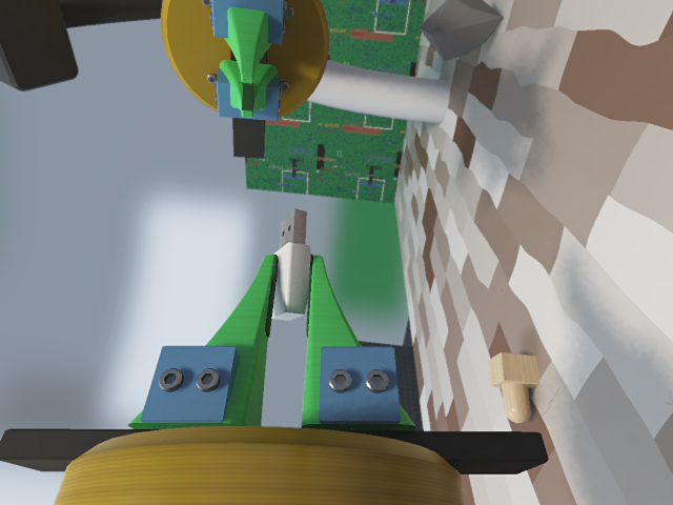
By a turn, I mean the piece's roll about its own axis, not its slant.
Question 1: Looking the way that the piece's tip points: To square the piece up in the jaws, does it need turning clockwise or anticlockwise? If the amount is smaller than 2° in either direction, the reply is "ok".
anticlockwise
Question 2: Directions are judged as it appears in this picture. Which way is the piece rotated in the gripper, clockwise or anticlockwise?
clockwise
